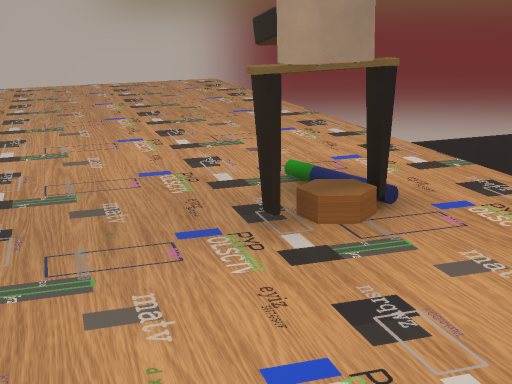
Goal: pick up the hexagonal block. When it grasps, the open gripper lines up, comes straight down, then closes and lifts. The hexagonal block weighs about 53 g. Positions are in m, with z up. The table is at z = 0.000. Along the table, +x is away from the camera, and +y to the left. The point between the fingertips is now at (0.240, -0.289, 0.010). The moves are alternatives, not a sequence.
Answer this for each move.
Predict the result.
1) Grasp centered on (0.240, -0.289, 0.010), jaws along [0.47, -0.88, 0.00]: It's held firmly, and lifts cleanly.
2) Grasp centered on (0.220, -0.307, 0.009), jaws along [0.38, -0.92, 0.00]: It slips out as the fingers close.
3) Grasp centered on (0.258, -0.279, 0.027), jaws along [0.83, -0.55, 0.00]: The fingers miss it, and close on air.
